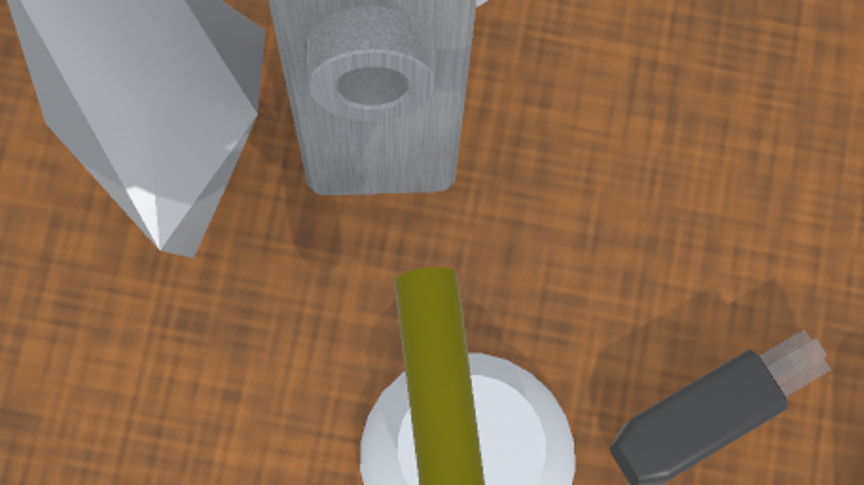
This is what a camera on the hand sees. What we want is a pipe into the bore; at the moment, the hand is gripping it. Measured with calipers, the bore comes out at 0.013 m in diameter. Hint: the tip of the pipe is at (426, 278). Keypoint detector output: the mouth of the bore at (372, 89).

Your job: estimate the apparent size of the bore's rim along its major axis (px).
72 px

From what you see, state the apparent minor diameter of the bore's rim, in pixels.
39 px

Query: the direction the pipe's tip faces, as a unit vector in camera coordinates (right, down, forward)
[-0.12, -0.99, 0.12]

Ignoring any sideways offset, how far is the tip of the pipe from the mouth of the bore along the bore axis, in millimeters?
38.2 mm

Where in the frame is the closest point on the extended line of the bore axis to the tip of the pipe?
(382, 291)

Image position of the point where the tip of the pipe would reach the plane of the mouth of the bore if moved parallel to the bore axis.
(414, 71)

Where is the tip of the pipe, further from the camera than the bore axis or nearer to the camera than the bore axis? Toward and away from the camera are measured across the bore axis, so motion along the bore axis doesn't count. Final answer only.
Nearer

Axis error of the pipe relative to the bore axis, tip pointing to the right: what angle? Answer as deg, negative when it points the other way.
-4

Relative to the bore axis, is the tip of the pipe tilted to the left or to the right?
Left
